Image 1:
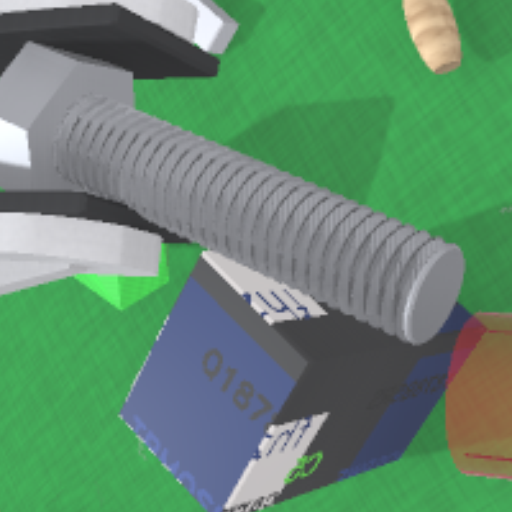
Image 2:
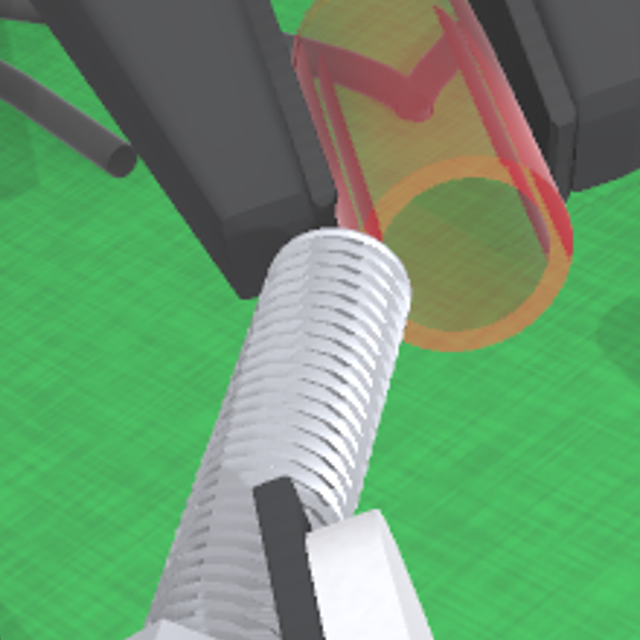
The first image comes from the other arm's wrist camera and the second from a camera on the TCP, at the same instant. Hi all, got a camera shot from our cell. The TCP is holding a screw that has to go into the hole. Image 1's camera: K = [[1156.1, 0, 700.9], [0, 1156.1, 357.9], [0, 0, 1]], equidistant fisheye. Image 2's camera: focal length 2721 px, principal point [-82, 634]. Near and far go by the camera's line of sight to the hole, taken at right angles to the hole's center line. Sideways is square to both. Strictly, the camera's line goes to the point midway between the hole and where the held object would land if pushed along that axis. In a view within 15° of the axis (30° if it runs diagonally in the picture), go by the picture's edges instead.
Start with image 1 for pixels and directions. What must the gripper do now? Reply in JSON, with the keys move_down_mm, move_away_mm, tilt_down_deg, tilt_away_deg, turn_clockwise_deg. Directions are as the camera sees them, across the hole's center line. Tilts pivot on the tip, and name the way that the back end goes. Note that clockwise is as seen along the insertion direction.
{"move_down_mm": 8.4, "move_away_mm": 2.6, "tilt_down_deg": 18, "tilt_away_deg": -1, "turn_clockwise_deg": 0}
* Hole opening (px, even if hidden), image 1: [475, 393]
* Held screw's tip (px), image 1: [438, 296]
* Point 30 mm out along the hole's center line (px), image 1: [199, 365]
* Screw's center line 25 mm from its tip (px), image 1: [225, 201]
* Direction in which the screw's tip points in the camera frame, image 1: [0.91, 0.39, -0.16]
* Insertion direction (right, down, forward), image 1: [0.98, 0.08, -0.16]
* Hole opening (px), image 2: [463, 255]
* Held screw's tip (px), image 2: [339, 287]
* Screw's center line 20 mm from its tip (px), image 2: [284, 466]
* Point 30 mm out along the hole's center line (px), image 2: [551, 487]
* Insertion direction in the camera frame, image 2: [-0.01, -0.57, 0.82]
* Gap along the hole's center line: 3.4 mm
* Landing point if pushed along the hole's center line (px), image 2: [333, 264]
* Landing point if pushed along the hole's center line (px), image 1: [473, 298]
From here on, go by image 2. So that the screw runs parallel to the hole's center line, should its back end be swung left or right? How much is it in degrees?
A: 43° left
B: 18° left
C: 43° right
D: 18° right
D
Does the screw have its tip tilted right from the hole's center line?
Yes
